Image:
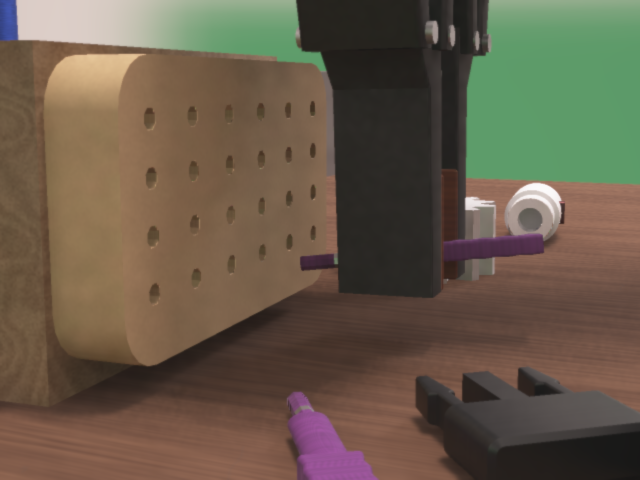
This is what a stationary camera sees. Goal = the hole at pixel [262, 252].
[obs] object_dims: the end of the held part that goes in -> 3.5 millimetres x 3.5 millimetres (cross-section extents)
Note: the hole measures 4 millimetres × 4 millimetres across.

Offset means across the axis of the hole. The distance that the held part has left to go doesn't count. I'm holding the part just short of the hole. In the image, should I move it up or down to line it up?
up

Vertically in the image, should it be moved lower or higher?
Higher

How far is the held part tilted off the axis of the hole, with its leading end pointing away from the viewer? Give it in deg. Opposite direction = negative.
-12

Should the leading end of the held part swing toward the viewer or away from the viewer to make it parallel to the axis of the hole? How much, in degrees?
12 deg away

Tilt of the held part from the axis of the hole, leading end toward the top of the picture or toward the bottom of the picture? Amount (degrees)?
8 deg down

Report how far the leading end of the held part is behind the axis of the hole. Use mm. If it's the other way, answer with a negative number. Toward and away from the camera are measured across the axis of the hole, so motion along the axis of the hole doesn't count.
4.6

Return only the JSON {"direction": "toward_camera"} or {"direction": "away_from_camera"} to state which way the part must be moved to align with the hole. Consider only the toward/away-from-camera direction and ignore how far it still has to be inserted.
{"direction": "toward_camera"}

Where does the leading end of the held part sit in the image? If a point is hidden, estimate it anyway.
(301, 263)

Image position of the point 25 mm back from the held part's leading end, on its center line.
(404, 254)

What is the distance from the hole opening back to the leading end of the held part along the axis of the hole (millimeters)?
8.3

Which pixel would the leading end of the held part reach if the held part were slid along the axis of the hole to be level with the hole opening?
(269, 261)

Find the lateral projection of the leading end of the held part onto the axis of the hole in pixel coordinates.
(294, 254)

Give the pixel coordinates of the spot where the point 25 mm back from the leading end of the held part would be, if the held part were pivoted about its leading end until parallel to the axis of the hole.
(401, 270)

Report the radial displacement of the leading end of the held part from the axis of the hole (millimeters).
5.0

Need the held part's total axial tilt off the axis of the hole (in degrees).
15
